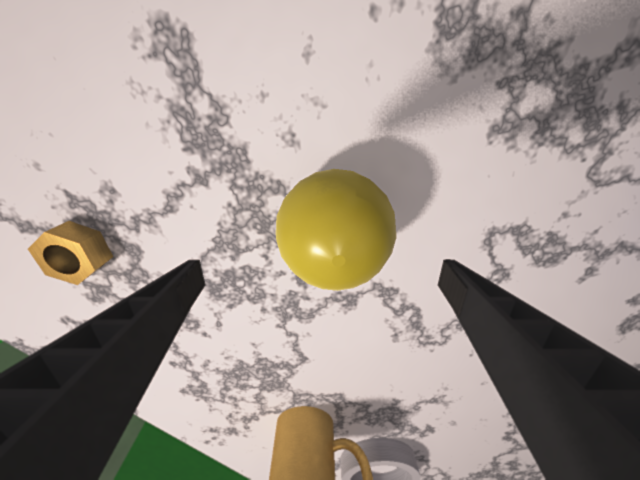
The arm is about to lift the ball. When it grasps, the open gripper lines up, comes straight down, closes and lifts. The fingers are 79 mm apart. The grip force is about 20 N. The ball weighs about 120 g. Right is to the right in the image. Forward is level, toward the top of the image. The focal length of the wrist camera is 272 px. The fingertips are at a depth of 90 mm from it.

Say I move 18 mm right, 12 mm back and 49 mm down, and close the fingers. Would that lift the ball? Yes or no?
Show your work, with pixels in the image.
Open fingertips: (279, 238) and (433, 238)
Their height above the table: 61 mm
Way in: clear.
The fingers overlap it by 11 mm from their tips.
They meet a corner or a slope.
That's too steep for friction to hold.
Answer: No

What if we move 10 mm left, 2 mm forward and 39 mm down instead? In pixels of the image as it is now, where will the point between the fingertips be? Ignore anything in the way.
(300, 222)

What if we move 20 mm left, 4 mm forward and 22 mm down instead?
(272, 232)

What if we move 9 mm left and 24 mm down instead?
(299, 240)

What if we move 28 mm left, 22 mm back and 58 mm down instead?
(270, 248)

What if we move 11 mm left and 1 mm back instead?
(289, 274)

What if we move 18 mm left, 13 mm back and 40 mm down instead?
(284, 249)

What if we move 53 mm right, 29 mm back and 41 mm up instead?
(534, 465)
